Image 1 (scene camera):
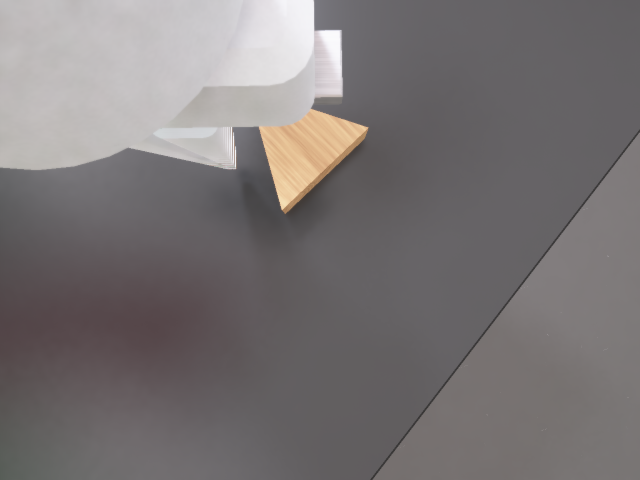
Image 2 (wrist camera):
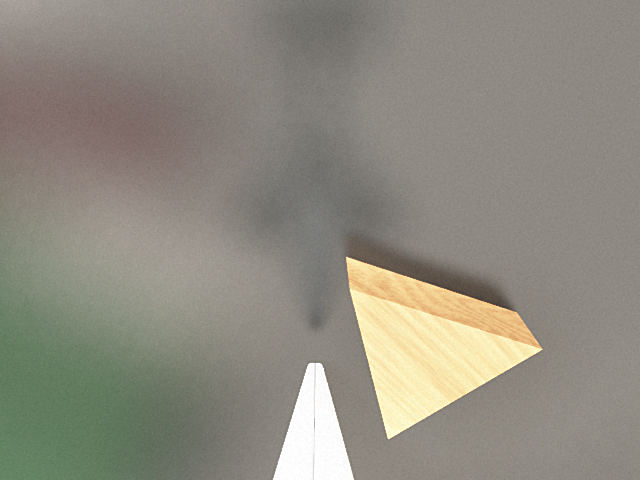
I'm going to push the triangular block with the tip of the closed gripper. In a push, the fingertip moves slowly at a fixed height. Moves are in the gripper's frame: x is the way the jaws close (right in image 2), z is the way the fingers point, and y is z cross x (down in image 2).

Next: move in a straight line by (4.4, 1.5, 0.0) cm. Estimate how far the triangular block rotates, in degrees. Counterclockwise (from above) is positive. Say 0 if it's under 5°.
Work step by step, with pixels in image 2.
The push goes from (315, 368) to (433, 401).
In image 2, it goes mostly right.
The center of mass is at (420, 344). Projected to the push's height, it's at (422, 349).
The push's line passes below the center of mass.
Pushing right, below the center of mass, turns it counterclockwise.
Answer: 36
